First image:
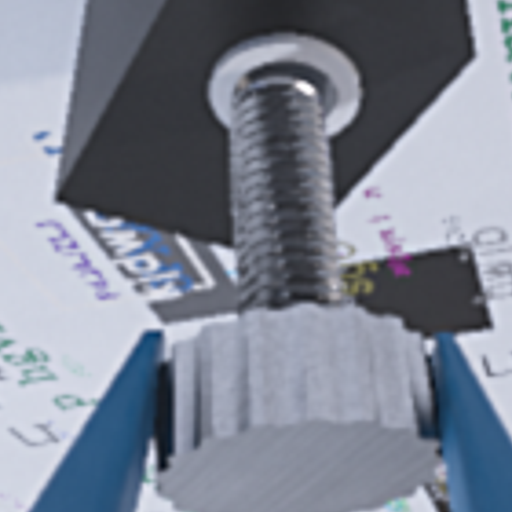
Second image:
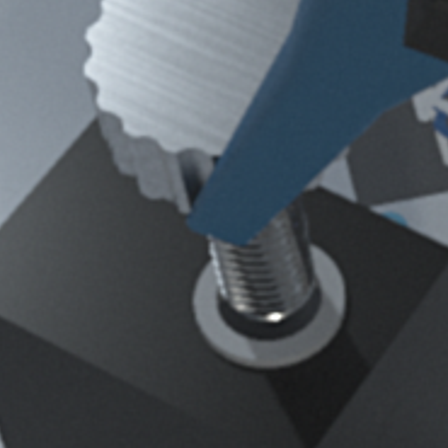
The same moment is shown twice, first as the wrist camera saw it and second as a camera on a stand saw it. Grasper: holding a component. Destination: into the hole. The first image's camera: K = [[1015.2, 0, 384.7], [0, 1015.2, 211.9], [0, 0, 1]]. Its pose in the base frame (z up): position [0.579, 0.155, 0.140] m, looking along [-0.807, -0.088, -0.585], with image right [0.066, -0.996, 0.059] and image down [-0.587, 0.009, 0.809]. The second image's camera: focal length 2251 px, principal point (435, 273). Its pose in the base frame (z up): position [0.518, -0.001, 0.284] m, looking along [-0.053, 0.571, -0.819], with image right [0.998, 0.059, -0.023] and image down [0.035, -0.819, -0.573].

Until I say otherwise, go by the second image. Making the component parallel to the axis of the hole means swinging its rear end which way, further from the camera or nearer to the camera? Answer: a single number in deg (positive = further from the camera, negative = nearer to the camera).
2.8
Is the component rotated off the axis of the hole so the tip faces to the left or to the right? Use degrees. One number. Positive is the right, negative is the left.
1.9
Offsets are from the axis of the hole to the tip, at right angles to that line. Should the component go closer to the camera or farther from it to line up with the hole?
Closer
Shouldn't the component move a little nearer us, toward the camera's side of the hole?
Yes
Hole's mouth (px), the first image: (285, 97)
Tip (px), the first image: (277, 107)
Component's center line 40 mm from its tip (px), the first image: (297, 402)
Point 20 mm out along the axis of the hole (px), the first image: (285, 226)
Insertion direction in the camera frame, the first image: [-0.06, -0.81, 0.58]
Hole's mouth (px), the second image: (269, 297)
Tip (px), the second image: (268, 282)
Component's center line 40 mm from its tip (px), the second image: (228, 89)
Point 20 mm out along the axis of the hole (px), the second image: (254, 200)
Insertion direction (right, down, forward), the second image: [0.02, 0.57, 0.82]
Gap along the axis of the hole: 0.0017 m
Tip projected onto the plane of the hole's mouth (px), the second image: (270, 289)
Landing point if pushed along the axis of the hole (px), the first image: (277, 97)
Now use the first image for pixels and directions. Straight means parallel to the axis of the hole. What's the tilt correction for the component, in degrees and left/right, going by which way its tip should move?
3.1° right
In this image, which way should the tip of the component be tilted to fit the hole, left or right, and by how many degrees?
Right, 3.1 degrees
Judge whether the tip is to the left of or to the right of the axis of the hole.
Left
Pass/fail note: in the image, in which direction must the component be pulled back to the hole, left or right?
Right
